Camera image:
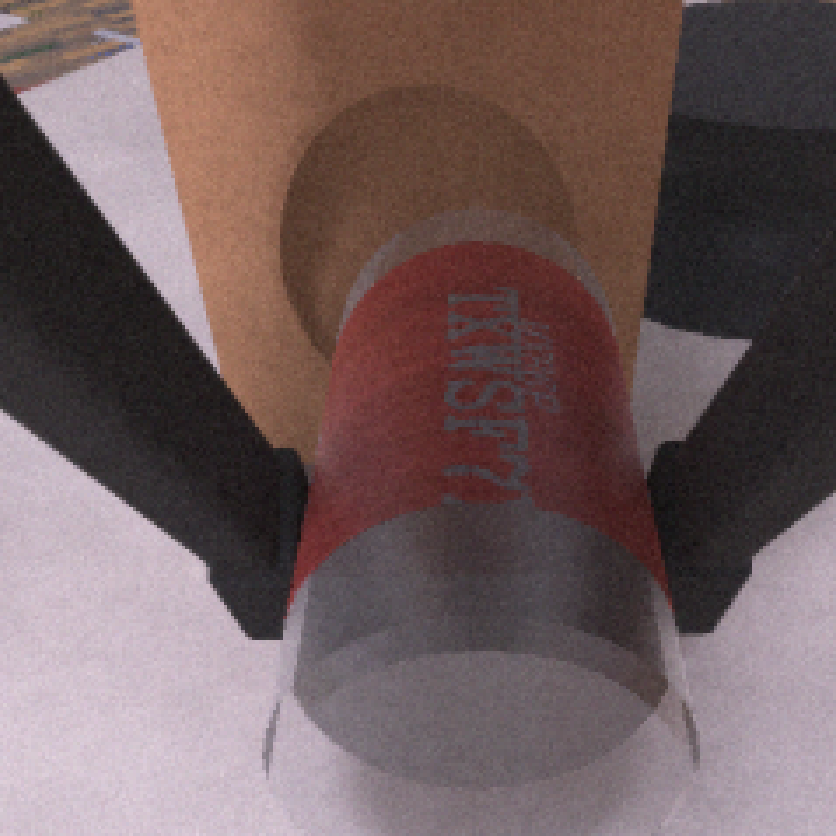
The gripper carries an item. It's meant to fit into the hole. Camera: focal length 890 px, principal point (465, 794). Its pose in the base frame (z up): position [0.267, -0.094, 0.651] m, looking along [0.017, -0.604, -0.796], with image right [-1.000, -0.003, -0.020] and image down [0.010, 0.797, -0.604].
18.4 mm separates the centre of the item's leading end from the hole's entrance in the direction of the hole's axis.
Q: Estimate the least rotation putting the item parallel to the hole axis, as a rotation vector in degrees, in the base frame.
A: [0, 0, 0]
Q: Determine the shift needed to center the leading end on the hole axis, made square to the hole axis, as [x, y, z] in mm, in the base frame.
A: [7.7, 0.0, 5.3]
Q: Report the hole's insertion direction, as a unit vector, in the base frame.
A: [0.00, -1.00, 0.00]
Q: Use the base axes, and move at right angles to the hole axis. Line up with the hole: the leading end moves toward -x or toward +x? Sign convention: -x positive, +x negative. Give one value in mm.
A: -7.7
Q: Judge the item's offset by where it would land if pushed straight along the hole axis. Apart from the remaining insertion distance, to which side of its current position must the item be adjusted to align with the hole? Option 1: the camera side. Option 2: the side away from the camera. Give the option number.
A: 1
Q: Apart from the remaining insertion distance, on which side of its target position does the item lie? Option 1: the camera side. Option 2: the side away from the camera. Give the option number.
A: 2
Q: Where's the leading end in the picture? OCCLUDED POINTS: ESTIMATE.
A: (476, 357)
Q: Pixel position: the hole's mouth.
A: (429, 271)
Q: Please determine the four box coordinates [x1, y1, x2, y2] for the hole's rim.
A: [279, 88, 578, 411]
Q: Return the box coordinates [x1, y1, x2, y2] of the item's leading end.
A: [352, 220, 600, 466]
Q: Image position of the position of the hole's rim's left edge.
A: (280, 265)
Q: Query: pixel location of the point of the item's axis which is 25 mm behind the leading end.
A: (477, 444)
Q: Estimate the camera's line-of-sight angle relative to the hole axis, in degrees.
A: 22
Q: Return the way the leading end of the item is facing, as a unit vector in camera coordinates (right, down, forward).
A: [0.00, -0.80, 0.60]
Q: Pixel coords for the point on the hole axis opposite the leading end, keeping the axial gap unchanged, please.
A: (426, 323)
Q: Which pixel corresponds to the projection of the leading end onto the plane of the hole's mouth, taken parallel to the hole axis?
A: (475, 303)
